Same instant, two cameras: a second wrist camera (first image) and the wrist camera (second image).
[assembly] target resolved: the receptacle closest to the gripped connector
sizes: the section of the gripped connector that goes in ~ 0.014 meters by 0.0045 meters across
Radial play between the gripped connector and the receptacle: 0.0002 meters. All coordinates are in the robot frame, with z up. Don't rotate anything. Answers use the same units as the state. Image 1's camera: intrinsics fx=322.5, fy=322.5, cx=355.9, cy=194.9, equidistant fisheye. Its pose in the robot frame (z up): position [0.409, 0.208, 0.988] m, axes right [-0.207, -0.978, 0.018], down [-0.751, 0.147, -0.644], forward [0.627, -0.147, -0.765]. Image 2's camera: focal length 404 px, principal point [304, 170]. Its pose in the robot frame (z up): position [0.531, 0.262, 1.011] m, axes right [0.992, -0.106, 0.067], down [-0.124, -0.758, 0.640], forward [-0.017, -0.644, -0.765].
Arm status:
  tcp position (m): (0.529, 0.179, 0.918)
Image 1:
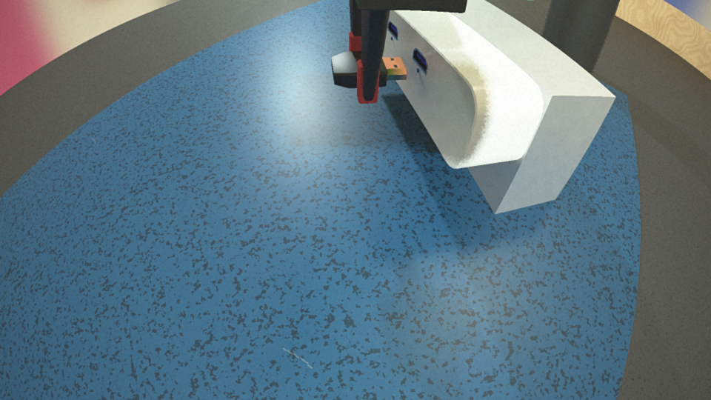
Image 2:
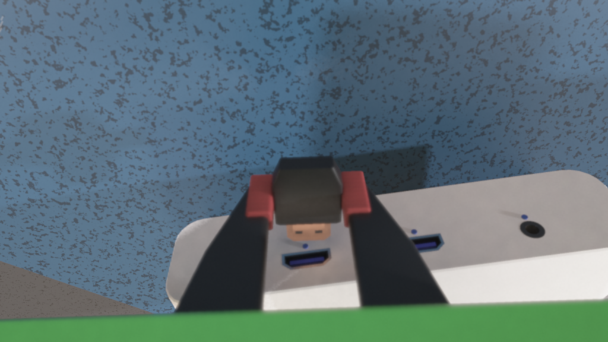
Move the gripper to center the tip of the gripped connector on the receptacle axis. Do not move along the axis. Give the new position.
(0.527, 0.179, 0.922)

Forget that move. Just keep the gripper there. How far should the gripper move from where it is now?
(0.000, 0.000, 0.000)
